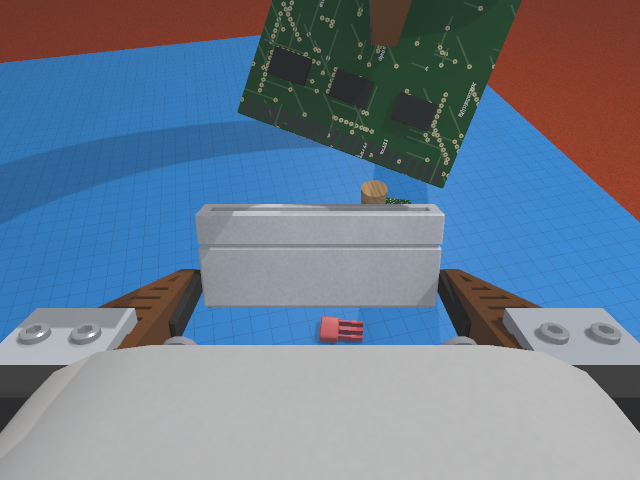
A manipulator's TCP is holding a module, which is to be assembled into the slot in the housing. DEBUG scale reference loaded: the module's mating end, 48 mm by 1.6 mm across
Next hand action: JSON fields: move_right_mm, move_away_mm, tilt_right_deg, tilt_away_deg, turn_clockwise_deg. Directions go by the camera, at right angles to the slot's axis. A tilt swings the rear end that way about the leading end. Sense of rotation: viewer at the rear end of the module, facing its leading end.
{"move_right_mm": -4.2, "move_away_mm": -0.4, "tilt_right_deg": -20, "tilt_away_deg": -9, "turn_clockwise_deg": -7}
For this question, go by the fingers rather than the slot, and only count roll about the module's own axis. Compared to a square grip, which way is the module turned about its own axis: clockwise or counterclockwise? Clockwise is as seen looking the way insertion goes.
clockwise
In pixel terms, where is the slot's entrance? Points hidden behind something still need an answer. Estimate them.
(319, 208)
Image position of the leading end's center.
(339, 150)
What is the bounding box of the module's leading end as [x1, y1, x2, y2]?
[238, 113, 440, 188]
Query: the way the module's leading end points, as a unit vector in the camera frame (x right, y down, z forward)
[-0.34, 0.92, 0.19]
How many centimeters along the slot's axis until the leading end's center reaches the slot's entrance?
1.31 cm
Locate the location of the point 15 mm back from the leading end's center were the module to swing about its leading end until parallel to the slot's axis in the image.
(340, 77)
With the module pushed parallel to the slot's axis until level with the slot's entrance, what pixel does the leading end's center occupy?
(338, 208)
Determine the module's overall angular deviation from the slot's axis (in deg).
22
